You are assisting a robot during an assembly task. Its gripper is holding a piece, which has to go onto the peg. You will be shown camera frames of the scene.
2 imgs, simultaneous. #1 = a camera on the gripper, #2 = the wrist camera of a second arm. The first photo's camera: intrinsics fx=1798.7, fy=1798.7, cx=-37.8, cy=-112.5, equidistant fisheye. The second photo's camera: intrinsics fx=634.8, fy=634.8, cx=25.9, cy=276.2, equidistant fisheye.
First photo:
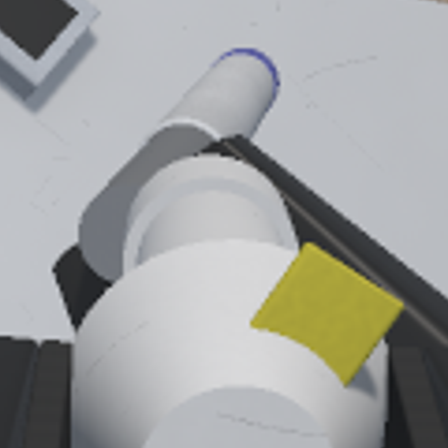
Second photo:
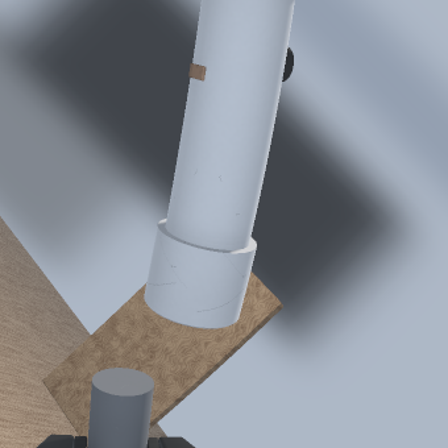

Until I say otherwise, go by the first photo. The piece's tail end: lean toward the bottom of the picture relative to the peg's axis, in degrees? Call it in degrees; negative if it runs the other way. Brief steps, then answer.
Leading end at (207, 235)
50 mm back along its center line: (224, 374)
If it were straight, that would be at (136, 366)
The difference has a component of 6.2 px toward the bottom of the picture
At about 12.89 px/mm, that's 6.2 / 12.89 = 0.5 mm
Its tail end leans asin(0.5 / 50) = 1° that way, so its leading end points toward the top of the picture
Answer: 1
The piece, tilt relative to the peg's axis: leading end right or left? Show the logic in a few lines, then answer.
Leading end at (207, 235)
50 mm back along its center line: (224, 374)
If it were straight, that would be at (136, 366)
The difference has a component of 87.6 px right
At about 13.42 px/mm, that's 87.6 / 13.42 = 6.5 mm
Its tail end leans asin(6.5 / 50) = 7° that way, so its leading end points left
Answer: left
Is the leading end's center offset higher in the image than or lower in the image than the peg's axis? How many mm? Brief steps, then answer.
Leading end at (207, 235), peg at (129, 235)
Gap along the axis ≈ 16.5 mm
Pushed straight on, it lands at (223, 206)
Its miss has a component of 31.9 px toward the top of the picture
Scale that way ≈ 8.84 px/mm
Offset = 31.9 / 8.84 = 3.6 mm
Answer: higher, 3.6 mm
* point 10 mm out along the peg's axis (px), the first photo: (115, 253)
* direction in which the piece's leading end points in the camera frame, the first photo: [0.11, -0.02, 0.99]
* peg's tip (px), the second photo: (123, 381)
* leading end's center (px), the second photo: (191, 306)
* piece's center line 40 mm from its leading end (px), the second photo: (237, 69)
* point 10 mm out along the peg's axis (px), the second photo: (127, 331)
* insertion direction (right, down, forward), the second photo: [-0.02, 0.95, 0.30]
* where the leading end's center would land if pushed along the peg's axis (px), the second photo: (181, 392)
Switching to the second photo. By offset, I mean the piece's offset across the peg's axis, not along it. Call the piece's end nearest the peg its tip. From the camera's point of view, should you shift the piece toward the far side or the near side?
The far side
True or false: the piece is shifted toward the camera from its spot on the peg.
True
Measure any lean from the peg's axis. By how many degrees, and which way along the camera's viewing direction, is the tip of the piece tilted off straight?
4° away from the camera
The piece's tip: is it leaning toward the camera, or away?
away
